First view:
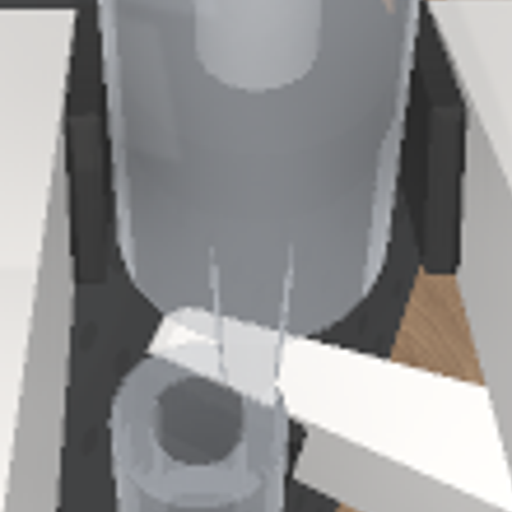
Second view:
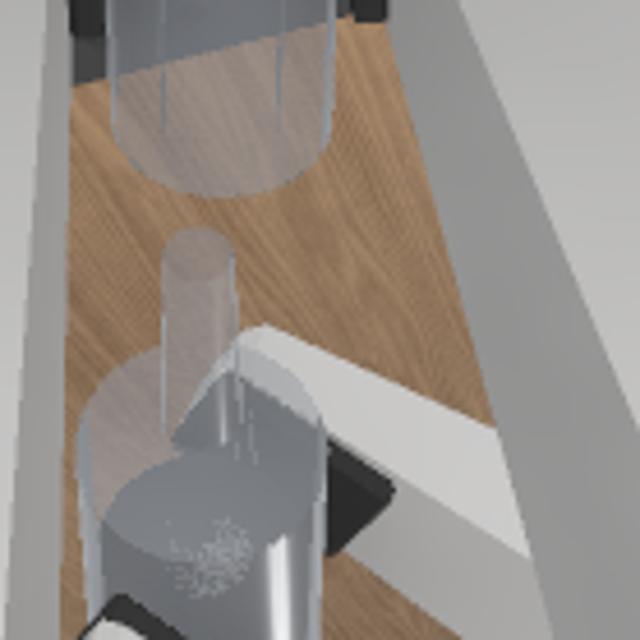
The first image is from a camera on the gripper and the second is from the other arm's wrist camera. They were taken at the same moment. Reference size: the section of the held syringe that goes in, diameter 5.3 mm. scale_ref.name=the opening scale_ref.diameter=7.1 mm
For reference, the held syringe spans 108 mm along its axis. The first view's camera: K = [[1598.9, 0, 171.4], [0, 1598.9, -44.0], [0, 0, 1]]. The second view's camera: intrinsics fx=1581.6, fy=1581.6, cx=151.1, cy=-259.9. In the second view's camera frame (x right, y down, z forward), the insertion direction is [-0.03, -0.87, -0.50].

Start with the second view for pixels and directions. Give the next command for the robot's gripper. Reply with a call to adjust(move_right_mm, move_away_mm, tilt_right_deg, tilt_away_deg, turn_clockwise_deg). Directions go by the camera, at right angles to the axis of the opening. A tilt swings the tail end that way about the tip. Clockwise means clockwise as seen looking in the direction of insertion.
adjust(1.4, 3.3, 0, 0, 0)
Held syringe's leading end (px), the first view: [249, 366]
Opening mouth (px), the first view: [199, 419]
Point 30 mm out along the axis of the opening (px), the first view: [194, 183]
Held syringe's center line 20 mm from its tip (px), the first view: [253, 202]
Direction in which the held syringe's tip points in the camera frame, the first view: [0.02, 0.68, 0.73]
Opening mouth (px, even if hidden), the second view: [221, 120]
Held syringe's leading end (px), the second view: [198, 254]
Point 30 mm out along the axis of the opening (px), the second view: [223, 447]
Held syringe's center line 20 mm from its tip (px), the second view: [201, 466]
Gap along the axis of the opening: 7.6 mm
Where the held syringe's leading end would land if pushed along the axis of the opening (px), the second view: [197, 160]
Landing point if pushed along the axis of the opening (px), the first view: [248, 417]
